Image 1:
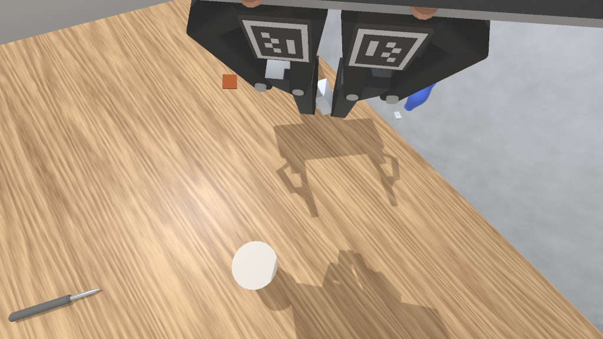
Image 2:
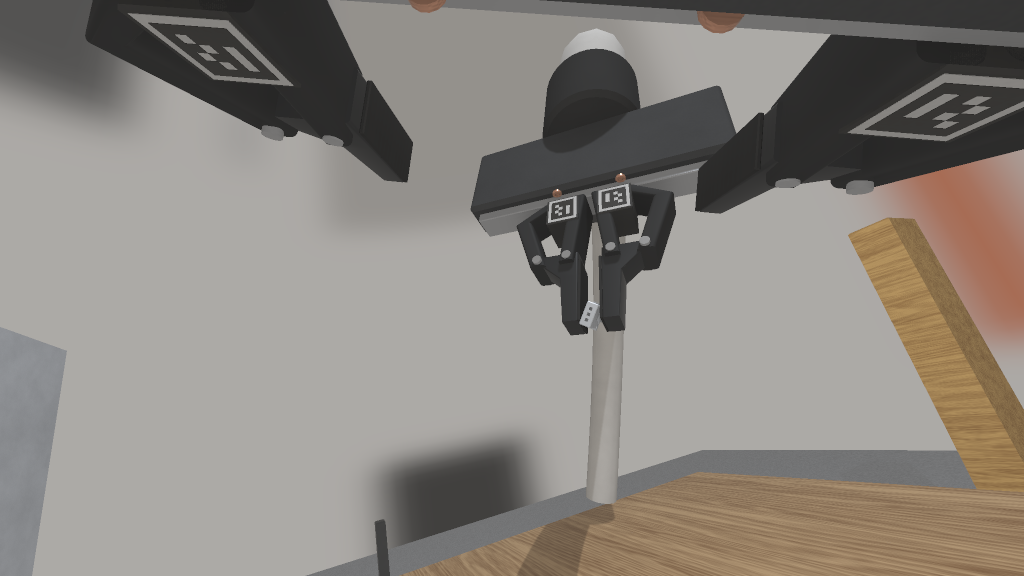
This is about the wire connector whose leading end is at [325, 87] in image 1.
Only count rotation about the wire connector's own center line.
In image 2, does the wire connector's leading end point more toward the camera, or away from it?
toward
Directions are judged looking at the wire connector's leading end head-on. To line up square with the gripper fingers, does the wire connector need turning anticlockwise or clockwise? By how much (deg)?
anticlockwise, 28°
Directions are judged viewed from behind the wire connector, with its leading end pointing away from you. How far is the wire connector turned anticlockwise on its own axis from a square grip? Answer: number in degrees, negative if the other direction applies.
+28
